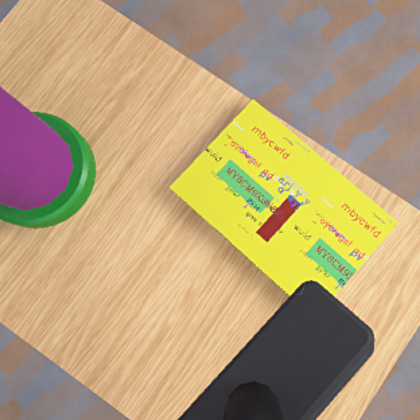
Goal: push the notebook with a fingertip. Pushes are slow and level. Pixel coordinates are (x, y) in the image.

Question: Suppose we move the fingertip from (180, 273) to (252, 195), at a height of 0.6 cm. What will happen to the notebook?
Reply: It slides, and turns clockwise by about 20° (seen from above).
